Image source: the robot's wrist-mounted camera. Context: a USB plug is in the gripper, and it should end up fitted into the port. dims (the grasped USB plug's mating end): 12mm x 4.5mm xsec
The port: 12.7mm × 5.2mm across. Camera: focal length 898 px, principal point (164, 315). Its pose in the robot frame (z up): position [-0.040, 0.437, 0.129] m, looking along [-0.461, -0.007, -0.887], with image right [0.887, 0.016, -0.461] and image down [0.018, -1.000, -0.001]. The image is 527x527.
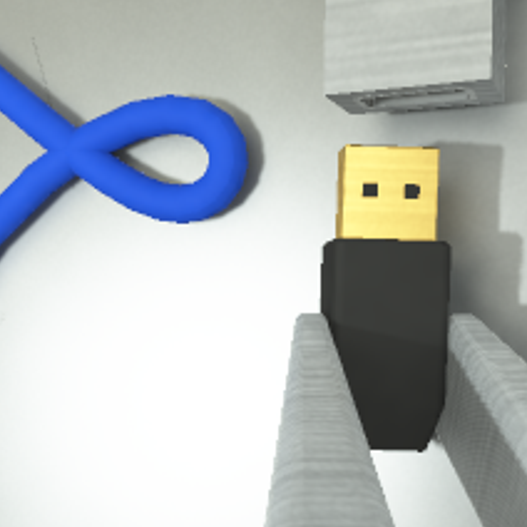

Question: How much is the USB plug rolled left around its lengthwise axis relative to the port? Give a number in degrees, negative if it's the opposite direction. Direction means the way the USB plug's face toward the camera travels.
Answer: -28
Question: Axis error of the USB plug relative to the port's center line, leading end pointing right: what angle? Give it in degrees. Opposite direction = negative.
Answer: 1
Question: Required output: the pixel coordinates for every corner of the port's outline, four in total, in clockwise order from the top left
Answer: (359, 98), (463, 88), (470, 98), (370, 107)
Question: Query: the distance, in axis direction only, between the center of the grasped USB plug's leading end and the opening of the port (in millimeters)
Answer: 6 mm
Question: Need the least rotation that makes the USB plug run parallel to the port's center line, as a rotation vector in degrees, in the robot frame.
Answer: [0, 0, 1]
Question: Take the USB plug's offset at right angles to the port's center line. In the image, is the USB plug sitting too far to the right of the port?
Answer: No
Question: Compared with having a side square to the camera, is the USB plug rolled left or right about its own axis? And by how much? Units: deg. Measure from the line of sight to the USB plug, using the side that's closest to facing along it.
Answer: right, 14 degrees
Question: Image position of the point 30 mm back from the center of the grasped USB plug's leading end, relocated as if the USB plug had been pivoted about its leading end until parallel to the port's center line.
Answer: (384, 382)
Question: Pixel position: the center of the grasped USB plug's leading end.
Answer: (388, 148)
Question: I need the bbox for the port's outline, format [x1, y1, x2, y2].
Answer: [359, 88, 470, 107]
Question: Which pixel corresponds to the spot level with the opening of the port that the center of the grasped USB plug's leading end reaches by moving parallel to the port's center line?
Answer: (389, 101)
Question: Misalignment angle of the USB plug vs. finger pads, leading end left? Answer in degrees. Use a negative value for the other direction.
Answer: -1
